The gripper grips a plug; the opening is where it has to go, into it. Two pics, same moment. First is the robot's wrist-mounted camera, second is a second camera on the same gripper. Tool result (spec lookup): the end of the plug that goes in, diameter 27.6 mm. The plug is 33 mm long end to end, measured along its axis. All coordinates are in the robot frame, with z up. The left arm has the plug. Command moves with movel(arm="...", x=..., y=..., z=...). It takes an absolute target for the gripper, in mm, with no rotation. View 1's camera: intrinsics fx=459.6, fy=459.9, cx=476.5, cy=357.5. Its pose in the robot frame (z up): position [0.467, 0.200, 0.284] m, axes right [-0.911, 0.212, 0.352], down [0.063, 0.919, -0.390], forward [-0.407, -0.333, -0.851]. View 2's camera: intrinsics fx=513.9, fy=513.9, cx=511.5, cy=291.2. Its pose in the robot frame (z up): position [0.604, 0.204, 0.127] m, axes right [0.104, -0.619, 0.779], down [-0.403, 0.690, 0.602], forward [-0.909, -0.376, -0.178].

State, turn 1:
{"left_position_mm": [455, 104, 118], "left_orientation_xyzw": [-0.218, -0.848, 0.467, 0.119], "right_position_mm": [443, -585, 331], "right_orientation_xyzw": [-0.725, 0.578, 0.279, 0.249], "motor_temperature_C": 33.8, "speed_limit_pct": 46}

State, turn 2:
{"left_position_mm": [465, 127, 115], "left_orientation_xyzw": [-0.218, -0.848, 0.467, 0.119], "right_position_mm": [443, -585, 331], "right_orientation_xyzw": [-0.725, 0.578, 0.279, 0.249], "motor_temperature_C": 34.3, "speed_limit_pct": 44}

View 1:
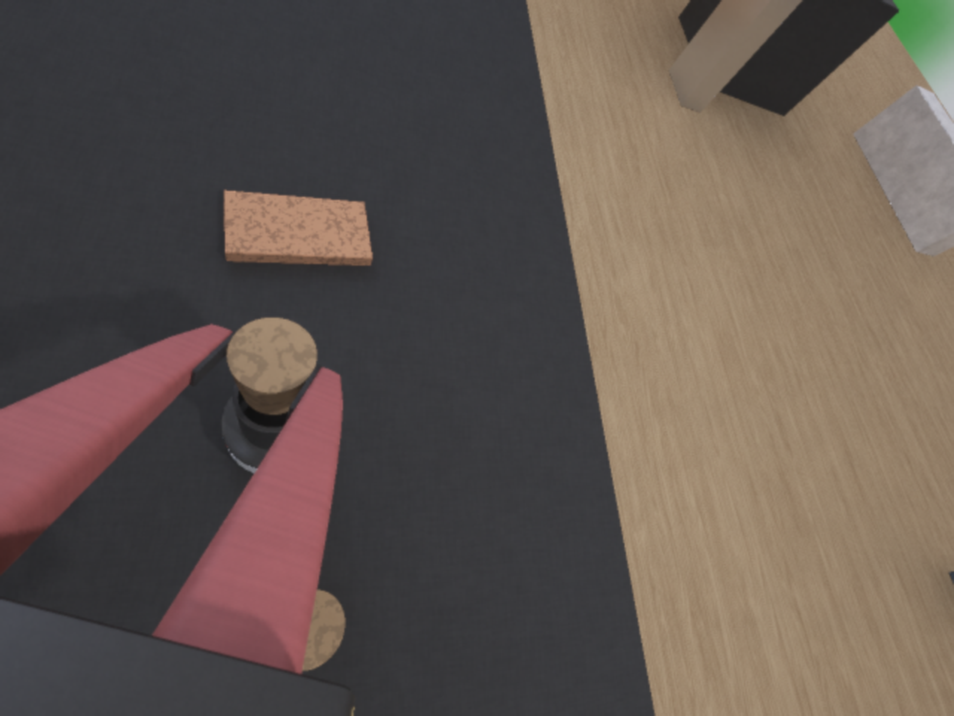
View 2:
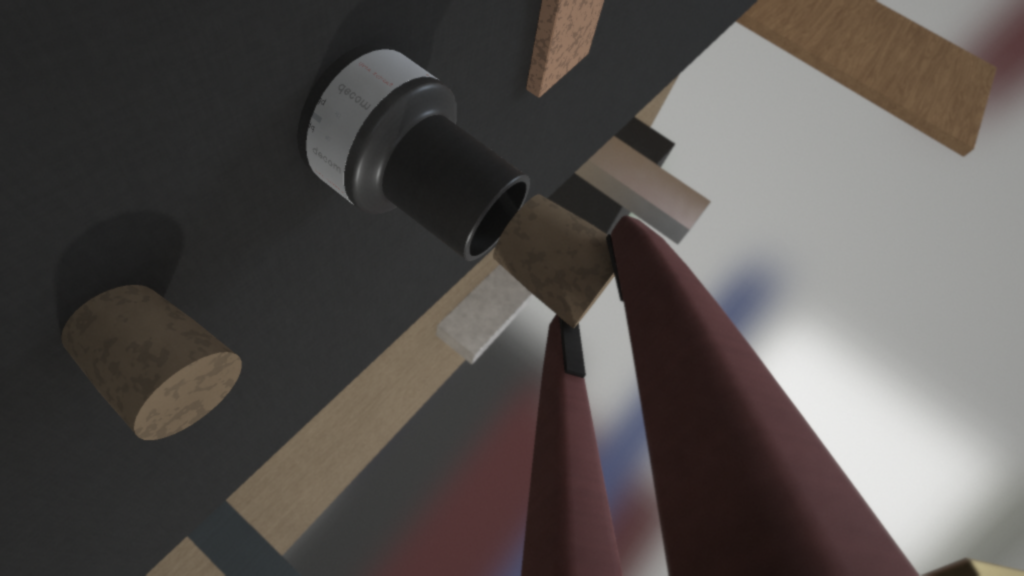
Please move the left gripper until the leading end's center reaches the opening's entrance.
movel(arm="left", x=465, y=129, z=109)

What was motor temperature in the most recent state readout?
34.3 C
